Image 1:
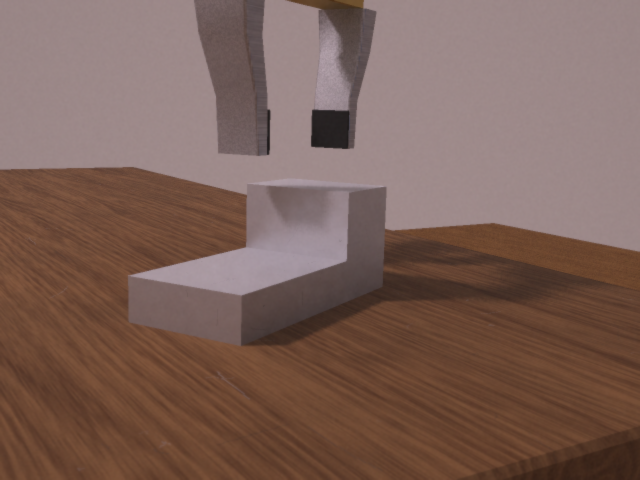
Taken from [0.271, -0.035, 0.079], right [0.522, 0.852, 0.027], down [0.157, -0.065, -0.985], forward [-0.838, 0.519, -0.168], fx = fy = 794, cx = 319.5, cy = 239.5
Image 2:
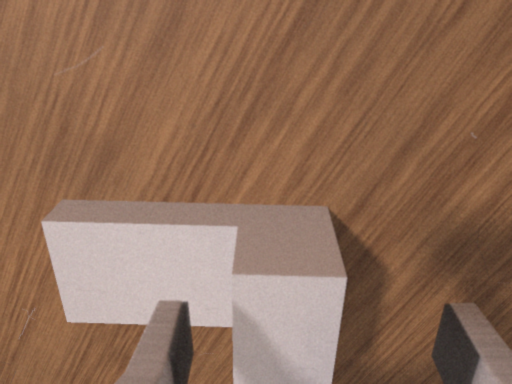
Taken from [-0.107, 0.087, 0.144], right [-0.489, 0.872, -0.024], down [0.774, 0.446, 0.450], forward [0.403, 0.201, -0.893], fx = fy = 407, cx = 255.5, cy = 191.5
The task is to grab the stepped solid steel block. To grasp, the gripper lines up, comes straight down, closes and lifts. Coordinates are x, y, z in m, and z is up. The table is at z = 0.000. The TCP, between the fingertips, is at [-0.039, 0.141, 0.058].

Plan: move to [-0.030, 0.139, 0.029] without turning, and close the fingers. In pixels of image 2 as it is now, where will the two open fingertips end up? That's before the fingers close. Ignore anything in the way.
[189, 279] and [385, 280]

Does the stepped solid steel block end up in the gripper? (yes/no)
yes

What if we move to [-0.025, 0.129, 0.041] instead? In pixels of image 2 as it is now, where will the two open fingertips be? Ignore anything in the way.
[148, 301] and [359, 303]

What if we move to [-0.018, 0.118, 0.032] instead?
[121, 283] and [318, 285]
